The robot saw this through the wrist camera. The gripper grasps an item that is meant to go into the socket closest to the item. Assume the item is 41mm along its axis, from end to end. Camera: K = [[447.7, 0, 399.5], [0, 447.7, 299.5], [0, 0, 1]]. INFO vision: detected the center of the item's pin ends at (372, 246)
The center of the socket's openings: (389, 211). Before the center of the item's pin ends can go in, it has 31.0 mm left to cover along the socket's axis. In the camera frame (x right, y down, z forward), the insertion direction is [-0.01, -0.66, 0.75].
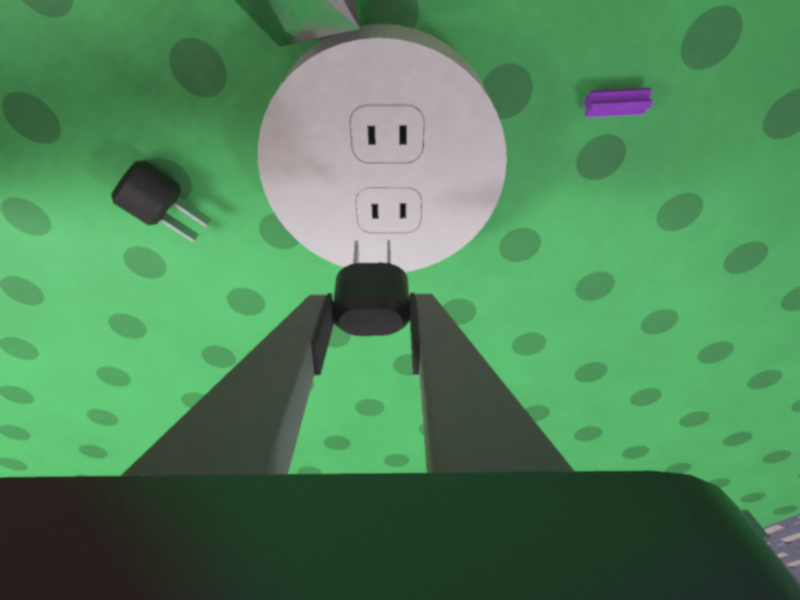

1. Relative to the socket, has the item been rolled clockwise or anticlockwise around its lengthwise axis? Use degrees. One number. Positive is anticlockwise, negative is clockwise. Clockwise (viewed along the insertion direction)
0

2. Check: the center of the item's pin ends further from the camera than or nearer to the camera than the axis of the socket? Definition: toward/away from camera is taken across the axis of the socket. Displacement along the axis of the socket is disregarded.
Nearer

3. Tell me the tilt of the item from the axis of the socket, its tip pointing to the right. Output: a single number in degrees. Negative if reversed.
-1

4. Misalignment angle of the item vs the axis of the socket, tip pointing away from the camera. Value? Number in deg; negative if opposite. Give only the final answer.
-5

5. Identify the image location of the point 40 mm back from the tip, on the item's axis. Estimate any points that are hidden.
(371, 321)

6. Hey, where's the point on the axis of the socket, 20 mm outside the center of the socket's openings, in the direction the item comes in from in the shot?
(388, 235)

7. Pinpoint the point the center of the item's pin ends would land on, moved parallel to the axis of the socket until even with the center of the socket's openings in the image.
(375, 206)

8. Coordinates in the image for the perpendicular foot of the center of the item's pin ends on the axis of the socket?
(388, 250)
